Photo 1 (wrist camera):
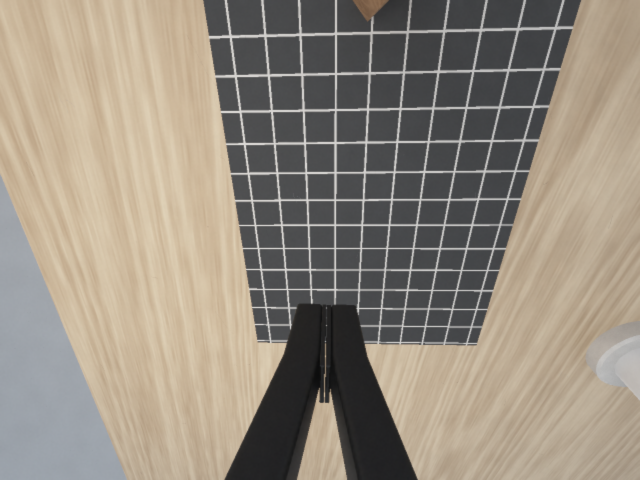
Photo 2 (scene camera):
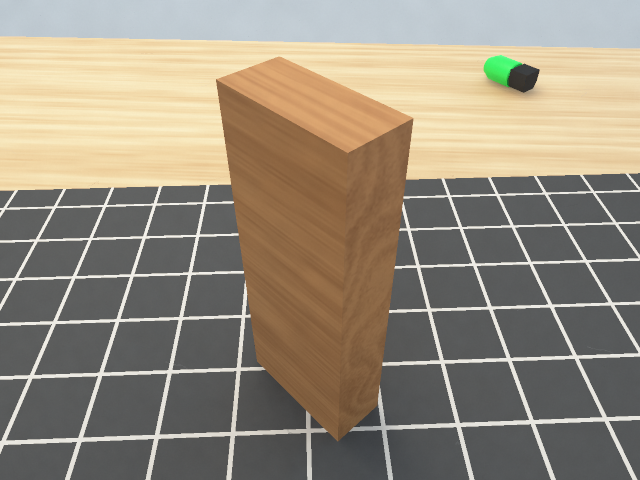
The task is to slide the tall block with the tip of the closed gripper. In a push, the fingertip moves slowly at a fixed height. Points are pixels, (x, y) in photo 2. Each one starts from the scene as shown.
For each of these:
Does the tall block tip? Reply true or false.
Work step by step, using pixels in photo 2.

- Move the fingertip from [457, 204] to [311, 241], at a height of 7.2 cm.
Center of mass: [312, 275]
The push is 7.2 cm up, and the edge of the base is 1.2 cm past the center of mass.
Tipping takes table friction over about 0.2, and most tables have more.
Answer: true

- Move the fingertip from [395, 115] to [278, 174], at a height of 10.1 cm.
Center of mass: [312, 275]
The push is 10.1 cm up, and the edge of the base is 1.0 cm past the center of mass.
Tipping takes table friction over about 0.1, and most tables have more.
Answer: true
